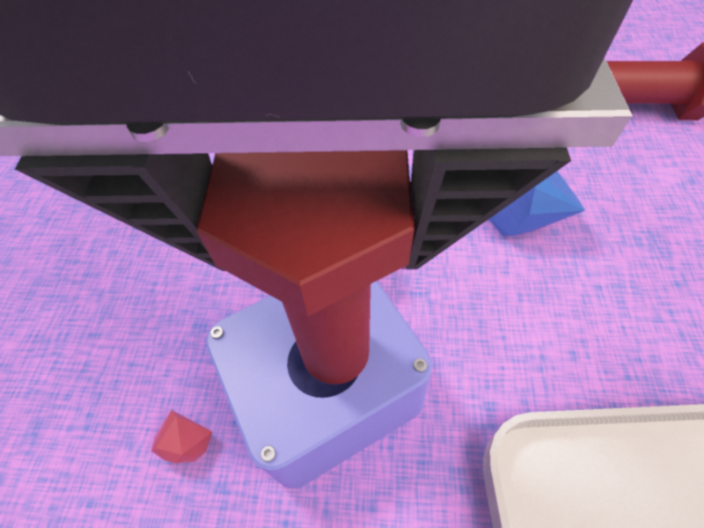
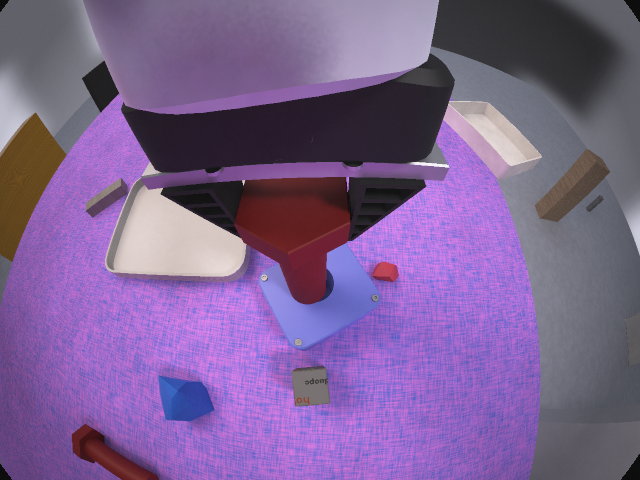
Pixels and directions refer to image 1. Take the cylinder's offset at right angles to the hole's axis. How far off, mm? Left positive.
-4.6 mm
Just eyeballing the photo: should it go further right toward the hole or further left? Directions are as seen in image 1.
It should go further left.
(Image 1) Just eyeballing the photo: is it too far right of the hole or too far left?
It's too far right.
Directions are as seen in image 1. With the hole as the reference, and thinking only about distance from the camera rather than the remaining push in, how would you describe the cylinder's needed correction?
Closer to the camera
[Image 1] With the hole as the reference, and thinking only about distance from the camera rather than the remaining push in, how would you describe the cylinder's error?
Further from the camera than the target
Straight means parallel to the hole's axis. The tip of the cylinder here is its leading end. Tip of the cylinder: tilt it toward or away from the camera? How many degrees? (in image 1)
Toward, 4°
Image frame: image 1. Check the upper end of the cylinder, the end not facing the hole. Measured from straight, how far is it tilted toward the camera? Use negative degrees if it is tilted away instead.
4°
